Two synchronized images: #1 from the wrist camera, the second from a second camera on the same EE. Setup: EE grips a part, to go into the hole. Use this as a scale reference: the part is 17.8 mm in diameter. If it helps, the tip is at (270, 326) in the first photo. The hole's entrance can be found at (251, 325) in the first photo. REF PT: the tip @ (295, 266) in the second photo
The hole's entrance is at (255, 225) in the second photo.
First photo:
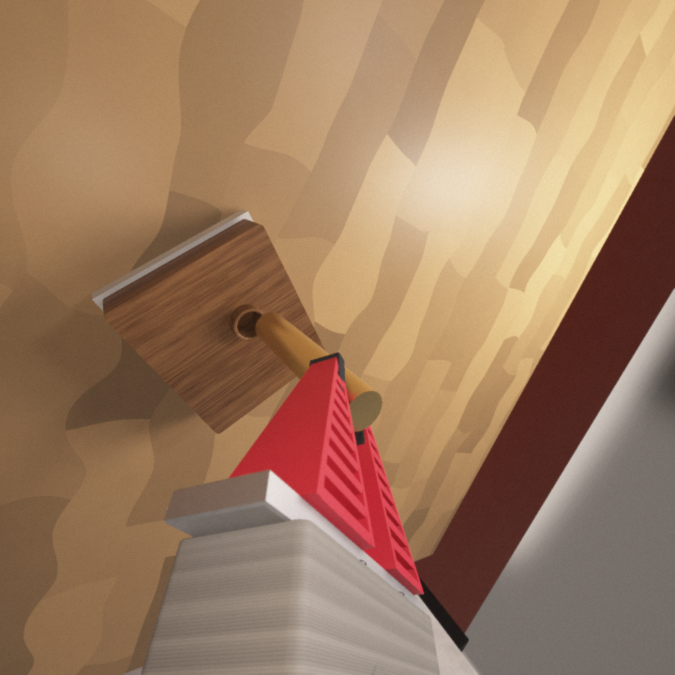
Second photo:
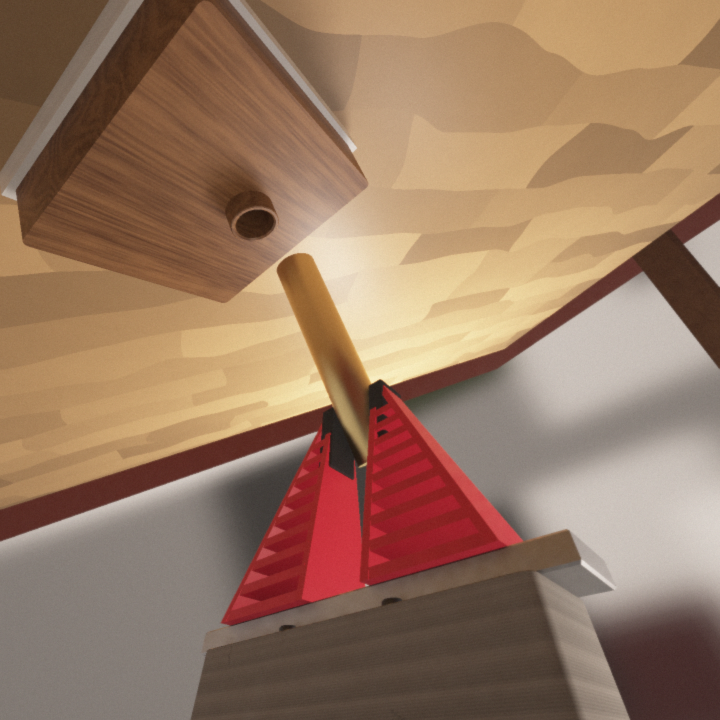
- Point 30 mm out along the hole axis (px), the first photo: (269, 343)
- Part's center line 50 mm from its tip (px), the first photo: (311, 363)
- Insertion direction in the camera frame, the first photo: [-0.54, -0.39, 0.75]
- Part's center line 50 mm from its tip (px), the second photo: (337, 361)
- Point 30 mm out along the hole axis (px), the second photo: (275, 276)
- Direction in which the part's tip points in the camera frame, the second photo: [-0.40, -0.86, 0.31]
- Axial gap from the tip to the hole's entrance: 28.0 mm
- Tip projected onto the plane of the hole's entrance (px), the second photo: (276, 220)
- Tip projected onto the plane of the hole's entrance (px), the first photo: (252, 310)
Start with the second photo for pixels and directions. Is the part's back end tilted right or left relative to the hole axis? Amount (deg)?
Right, 1°
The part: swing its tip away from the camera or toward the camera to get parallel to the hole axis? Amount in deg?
Toward, 1°
